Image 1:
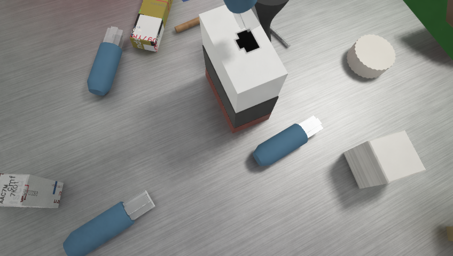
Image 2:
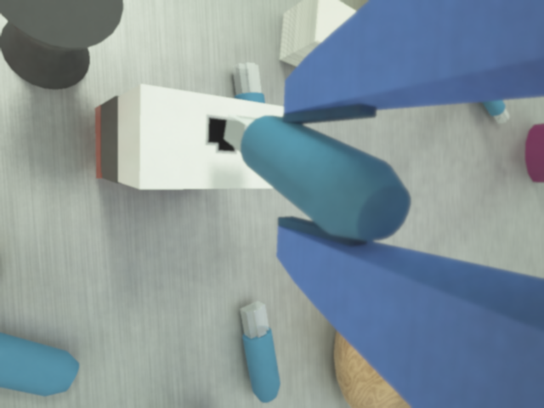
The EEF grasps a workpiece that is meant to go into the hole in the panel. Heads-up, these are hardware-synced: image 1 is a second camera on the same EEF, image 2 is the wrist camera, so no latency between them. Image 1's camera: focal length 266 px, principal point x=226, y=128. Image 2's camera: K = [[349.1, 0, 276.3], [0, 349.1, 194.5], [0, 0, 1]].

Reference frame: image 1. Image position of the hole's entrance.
x=248, y=40

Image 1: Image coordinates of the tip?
x=249, y=19

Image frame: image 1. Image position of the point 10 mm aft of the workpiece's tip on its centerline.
x=243, y=5

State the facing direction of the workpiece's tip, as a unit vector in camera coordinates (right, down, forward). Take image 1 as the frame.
[0.31, 0.24, 0.92]

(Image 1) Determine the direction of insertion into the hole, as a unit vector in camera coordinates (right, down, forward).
[0.00, 0.29, 0.96]

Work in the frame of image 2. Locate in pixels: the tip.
x=245, y=128

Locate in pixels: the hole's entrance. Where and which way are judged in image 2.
x=227, y=131

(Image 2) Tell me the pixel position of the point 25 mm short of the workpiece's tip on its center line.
x=292, y=157

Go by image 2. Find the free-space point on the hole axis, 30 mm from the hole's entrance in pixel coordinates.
x=286, y=126

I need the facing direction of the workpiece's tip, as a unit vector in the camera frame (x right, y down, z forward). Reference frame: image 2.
[-0.47, -0.39, 0.79]

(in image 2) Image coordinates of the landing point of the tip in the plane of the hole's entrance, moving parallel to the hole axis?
x=222, y=131

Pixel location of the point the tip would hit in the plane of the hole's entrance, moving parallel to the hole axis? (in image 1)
x=247, y=38

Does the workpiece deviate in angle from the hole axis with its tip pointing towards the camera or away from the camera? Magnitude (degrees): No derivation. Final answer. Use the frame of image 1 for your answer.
4° away

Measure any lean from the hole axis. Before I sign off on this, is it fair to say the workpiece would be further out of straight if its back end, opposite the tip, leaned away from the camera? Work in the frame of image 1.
No

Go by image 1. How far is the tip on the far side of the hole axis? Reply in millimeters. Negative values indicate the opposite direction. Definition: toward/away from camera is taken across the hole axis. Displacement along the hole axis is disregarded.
1.4

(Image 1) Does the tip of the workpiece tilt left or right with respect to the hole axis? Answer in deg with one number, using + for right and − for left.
17

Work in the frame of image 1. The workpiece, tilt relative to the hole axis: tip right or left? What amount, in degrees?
17° right
